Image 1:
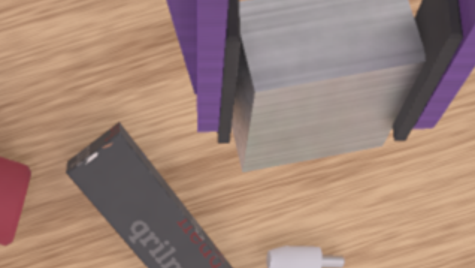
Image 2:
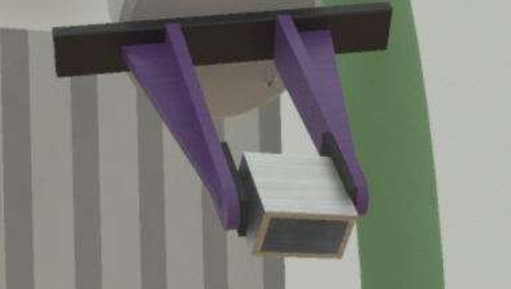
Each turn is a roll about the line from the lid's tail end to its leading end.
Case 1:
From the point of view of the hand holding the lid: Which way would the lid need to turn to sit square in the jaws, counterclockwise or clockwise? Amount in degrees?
11° clockwise
